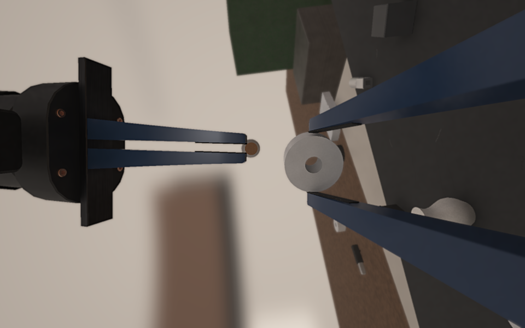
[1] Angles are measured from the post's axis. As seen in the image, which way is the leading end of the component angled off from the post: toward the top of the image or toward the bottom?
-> top
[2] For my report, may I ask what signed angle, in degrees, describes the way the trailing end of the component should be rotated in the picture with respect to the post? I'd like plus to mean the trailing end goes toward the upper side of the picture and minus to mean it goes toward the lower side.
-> +11°
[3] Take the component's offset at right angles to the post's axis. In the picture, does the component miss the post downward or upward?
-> It misses downward in the picture.
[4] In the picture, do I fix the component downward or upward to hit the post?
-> Fix it upward in the picture.
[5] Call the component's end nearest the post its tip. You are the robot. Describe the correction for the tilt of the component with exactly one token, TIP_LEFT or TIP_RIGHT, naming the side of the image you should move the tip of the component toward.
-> TIP_LEFT
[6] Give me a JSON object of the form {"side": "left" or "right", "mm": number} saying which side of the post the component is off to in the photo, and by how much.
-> {"side": "right", "mm": 29}
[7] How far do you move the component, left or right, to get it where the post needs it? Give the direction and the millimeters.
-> 29 mm left
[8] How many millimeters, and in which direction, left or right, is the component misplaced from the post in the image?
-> 29 mm, right
